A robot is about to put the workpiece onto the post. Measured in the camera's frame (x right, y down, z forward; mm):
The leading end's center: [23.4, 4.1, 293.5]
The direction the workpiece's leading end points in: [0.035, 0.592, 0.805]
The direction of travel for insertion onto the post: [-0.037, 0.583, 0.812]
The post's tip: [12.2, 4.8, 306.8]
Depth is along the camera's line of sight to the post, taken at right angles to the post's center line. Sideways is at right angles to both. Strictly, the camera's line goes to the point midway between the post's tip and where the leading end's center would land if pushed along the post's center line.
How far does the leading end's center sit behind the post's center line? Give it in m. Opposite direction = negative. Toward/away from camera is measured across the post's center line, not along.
-0.0054
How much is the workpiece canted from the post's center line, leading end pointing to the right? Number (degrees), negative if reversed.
4
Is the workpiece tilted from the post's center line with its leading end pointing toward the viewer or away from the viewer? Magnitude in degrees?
0°
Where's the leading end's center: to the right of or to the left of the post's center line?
Right
